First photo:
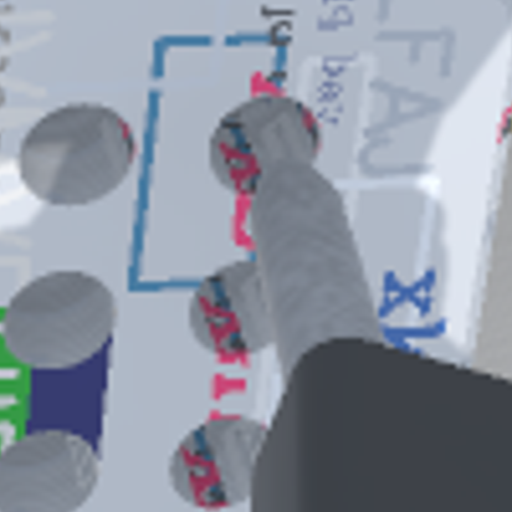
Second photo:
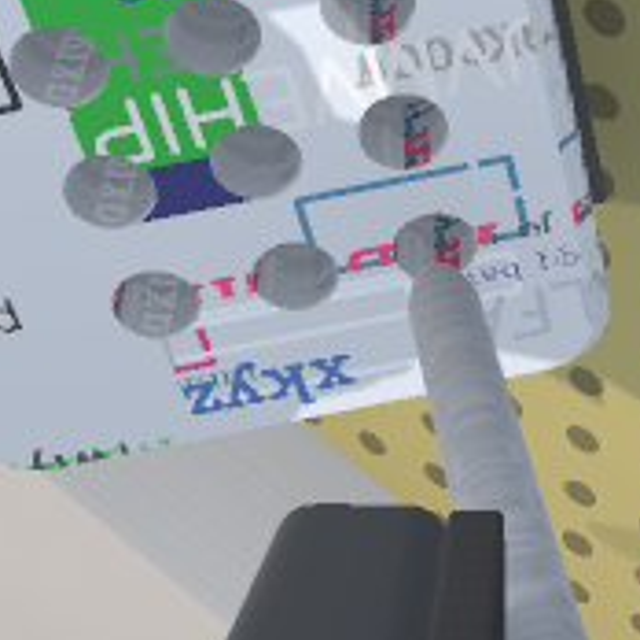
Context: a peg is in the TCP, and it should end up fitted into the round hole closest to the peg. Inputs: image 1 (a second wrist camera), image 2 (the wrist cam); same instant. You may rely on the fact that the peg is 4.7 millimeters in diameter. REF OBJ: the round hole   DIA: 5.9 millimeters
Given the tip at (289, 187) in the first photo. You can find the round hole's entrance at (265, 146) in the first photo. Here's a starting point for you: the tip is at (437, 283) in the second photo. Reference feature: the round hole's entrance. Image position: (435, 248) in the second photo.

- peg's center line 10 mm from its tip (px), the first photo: (317, 297)
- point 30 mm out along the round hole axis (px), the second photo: (452, 604)
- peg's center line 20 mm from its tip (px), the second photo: (485, 459)
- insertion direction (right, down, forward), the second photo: [-0.10, -0.53, 0.84]
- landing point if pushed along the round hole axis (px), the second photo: (436, 252)
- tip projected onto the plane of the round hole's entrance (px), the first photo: (272, 146)

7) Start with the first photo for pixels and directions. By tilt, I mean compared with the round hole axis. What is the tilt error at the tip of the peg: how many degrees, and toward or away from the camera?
11° away from the camera

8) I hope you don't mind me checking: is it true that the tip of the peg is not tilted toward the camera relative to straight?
Yes

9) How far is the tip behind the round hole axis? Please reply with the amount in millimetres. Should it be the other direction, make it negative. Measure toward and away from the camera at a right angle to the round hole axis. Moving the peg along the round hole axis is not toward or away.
0.2

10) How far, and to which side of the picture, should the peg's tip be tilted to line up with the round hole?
4° to the left

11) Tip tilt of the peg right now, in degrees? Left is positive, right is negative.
-4°
